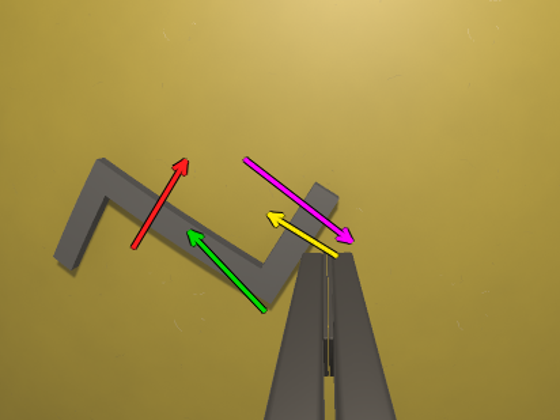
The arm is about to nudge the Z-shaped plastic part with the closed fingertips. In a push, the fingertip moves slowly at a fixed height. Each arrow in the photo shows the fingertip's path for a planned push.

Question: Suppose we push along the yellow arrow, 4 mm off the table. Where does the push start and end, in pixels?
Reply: From (336, 255) to (269, 214)

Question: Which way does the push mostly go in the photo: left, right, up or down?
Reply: left

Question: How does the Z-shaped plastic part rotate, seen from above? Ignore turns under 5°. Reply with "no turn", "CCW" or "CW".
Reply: CCW
